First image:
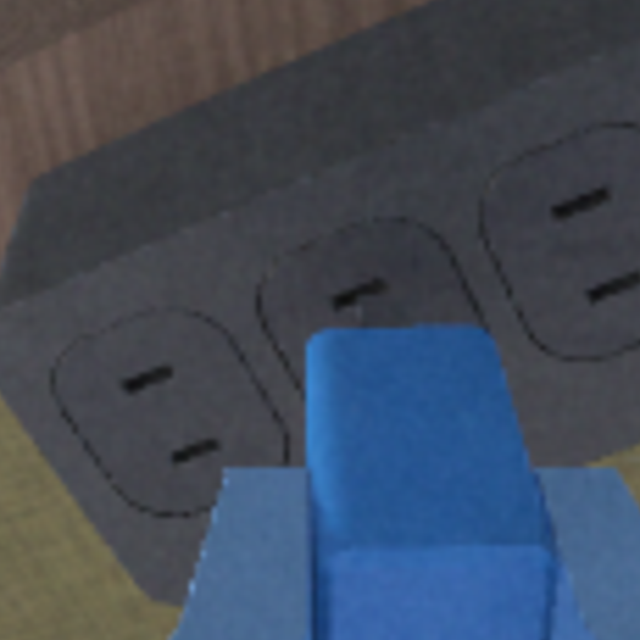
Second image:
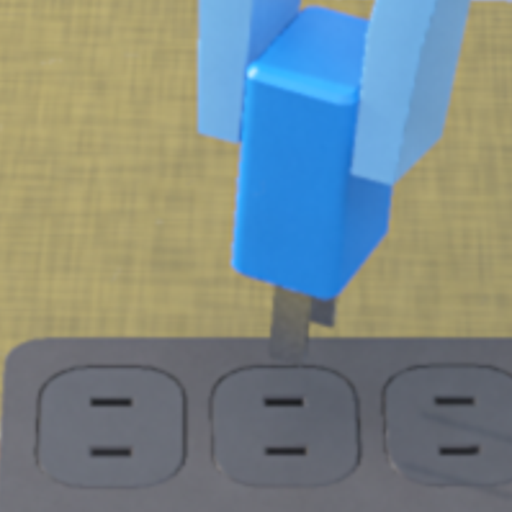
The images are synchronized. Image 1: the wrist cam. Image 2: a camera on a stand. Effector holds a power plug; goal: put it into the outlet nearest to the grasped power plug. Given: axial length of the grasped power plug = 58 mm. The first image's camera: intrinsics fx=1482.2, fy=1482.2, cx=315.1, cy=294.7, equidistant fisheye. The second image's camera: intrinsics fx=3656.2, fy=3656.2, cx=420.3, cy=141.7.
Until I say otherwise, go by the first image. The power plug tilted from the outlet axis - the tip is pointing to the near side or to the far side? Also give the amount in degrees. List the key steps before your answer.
If it were straight, the power plug would be seen about 34° from end-on
It's seen about 28° from end-on
Its back end leans 34 - 28 = 6° to the near side, so its tip points to the far side
So: Far side, 6°
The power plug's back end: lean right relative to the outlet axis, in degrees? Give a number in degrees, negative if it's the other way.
2
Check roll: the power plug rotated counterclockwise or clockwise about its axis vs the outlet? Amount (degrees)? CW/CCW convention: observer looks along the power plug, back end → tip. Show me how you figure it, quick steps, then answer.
Across its tip, its midline runs from [358, 350] to [413, 349]
Matched to the outlet, that would run from [360, 360] to [410, 338]
So it's rolled about 25° clockwise
So: Clockwise, 25°
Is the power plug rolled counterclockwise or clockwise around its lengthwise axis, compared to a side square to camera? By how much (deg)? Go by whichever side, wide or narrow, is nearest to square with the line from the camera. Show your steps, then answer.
Across its tip, its midline runs from [358, 350] to [413, 349]
Square to the camera, that would run from [358, 353] to [413, 345]
So it's rolled about 9° clockwise
So: Clockwise, 9°
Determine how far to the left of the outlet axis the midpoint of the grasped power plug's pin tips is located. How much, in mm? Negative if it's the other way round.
-0.5
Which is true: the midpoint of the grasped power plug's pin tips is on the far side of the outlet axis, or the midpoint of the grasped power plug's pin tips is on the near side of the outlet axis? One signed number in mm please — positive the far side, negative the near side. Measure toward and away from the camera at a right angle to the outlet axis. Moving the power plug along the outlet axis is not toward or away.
-6.7
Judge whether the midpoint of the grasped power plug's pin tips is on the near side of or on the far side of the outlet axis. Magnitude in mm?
Near side, 6.7 mm
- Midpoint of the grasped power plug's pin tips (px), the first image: [385, 349]
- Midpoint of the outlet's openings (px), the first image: [380, 335]
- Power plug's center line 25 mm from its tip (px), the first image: [403, 468]
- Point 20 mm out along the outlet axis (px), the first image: [388, 431]
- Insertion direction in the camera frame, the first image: [-0.01, -0.52, 0.85]
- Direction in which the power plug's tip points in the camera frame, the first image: [-0.03, -0.44, 0.90]
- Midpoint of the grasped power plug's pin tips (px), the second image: [302, 341]
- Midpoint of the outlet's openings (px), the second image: [285, 425]
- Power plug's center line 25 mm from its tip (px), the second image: [313, 218]
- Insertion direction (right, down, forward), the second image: [-0.04, 0.80, 0.60]
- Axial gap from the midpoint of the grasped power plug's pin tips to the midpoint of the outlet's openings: 13.3 mm
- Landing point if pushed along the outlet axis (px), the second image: [300, 401]
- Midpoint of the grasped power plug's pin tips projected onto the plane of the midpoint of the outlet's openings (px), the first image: [380, 289]
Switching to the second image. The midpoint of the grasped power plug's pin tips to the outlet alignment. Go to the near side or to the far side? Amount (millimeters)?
Near side, 6.2 mm
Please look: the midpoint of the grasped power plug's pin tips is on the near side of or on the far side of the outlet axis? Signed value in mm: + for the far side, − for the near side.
6.2
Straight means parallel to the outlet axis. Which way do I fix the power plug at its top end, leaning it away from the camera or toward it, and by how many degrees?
Toward the camera, 4°
